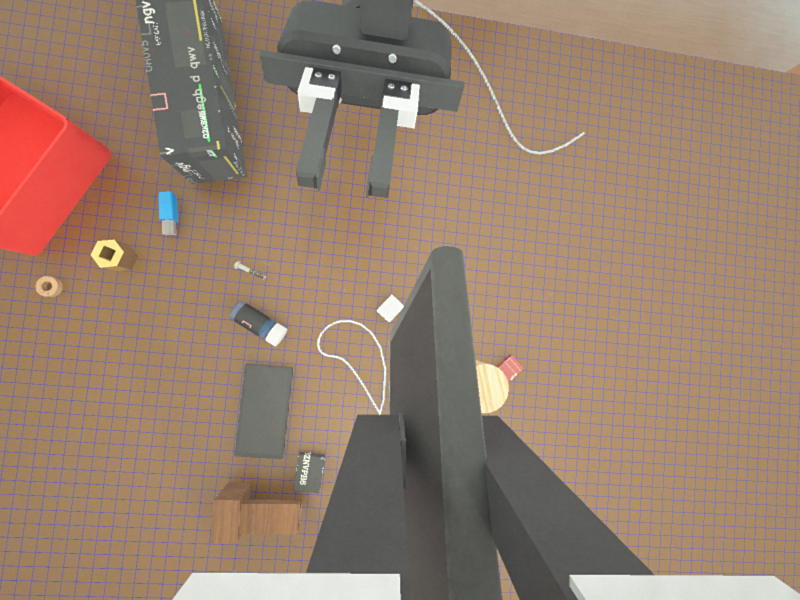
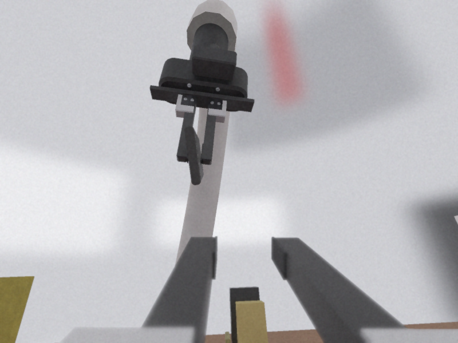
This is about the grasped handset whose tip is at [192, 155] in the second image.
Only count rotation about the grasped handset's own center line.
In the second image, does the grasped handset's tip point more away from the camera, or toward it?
Toward
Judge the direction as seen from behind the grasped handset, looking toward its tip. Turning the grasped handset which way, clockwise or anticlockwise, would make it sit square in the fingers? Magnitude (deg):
13 deg anticlockwise
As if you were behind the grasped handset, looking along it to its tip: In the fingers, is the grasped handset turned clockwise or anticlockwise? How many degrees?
13 deg clockwise
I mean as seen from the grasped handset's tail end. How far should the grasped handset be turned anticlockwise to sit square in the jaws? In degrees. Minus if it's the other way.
13
